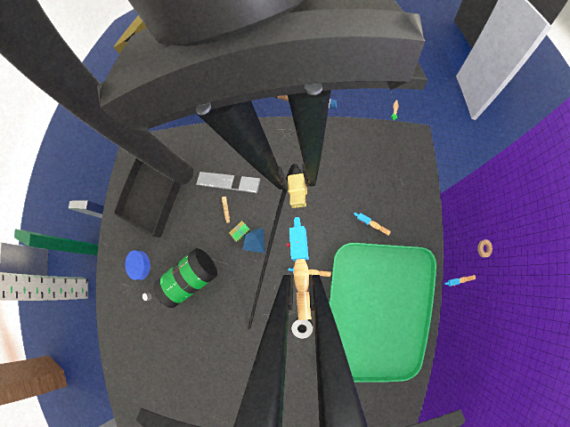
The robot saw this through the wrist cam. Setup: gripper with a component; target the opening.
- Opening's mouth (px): (298, 205)
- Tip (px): (296, 217)
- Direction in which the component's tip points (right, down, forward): [-0.07, -0.92, 0.39]
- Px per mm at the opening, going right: 1.4
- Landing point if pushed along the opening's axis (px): (296, 206)

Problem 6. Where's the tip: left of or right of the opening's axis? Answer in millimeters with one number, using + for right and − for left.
-1

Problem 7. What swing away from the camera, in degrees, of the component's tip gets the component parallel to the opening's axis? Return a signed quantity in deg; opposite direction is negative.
-0.6

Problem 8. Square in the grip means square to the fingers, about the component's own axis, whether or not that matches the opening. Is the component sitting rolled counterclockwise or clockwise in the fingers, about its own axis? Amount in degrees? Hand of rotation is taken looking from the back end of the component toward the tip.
Can't tell exactly from this view: somewhere between 55.0° clockwise and 23.0° counterclockwise. I'd look again from closer, or from another side.

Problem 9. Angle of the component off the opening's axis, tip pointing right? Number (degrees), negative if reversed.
-2.6

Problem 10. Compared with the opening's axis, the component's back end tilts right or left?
Right

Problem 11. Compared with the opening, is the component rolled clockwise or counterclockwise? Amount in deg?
Unclear from this view: somewhere between 53.0° clockwise and 26.0° counterclockwise. I'd look again from closer, or from another side.
